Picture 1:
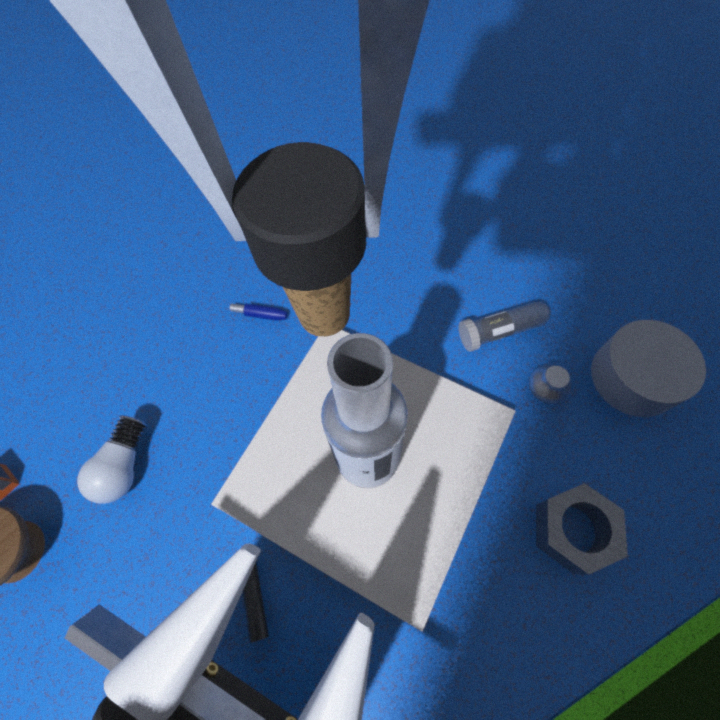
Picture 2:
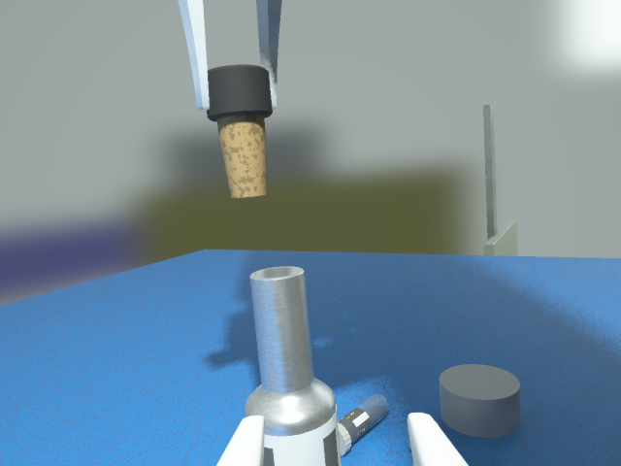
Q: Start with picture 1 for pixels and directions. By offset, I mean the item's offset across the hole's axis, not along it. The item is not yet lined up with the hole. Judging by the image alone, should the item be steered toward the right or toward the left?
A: Toward the right
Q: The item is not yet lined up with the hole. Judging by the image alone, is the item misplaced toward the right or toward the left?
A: Toward the left
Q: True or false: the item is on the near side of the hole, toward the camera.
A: False
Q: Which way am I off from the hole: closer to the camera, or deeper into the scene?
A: Deeper into the scene.
